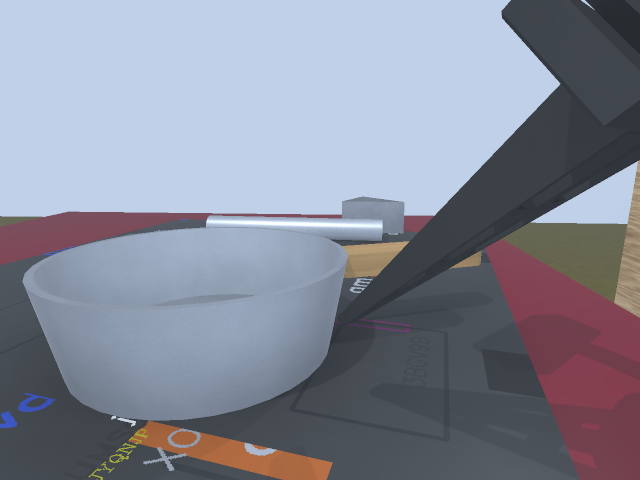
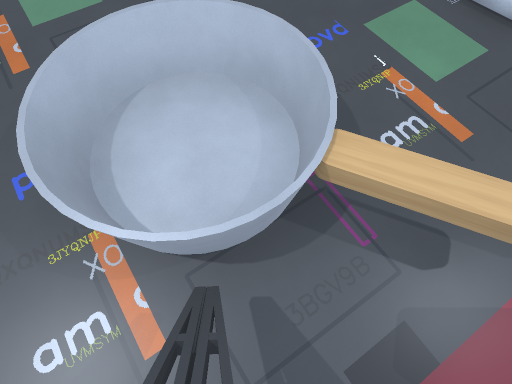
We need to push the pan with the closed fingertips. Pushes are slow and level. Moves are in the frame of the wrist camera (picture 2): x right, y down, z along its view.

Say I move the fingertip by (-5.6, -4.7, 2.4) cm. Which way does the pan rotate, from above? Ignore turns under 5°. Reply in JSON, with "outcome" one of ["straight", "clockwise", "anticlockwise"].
{"outcome": "clockwise"}

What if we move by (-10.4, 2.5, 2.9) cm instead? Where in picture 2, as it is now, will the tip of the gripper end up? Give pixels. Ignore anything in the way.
(3, 323)

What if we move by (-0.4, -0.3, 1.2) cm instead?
(202, 276)

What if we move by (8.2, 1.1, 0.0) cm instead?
(411, 318)
